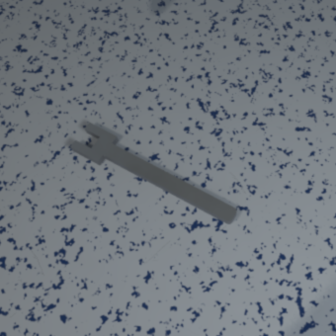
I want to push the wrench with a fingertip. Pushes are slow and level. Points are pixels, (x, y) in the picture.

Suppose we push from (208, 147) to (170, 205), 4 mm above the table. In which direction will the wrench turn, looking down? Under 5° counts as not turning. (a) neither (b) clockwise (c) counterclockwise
b
